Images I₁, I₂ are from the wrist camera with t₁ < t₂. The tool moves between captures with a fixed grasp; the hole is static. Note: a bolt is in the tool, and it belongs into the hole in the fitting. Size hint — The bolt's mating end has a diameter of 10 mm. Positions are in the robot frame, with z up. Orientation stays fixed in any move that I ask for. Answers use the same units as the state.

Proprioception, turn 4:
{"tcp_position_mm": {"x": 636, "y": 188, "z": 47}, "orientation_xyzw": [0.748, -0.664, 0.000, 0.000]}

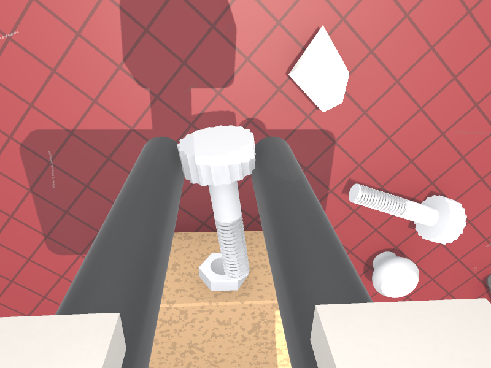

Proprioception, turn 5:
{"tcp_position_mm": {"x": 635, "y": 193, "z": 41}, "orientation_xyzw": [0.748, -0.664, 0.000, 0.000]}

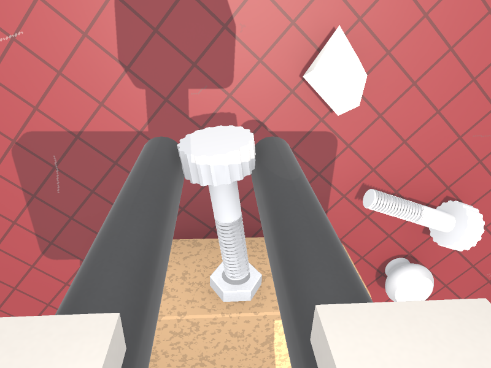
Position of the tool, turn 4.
{"x": 636, "y": 188, "z": 47}
